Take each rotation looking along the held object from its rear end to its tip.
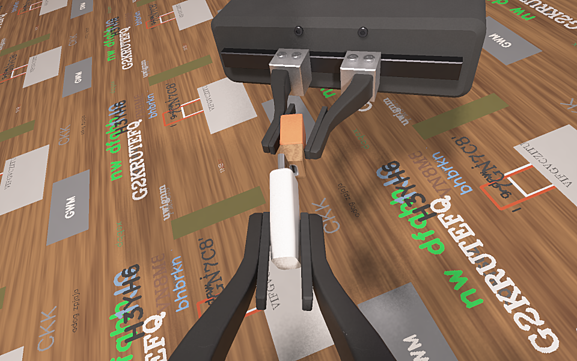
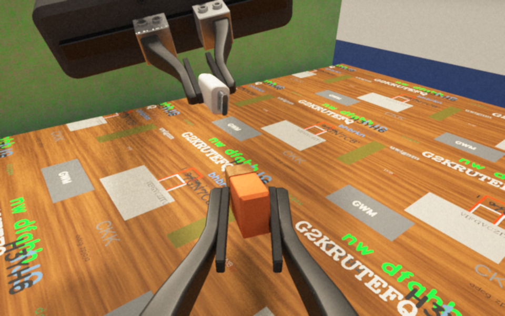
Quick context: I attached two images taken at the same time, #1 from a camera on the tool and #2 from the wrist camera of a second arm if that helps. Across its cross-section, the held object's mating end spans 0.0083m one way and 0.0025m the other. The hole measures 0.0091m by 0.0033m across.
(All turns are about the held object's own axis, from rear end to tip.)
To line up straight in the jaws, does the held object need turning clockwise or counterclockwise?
clockwise

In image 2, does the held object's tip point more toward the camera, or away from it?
toward

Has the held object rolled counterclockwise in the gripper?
yes
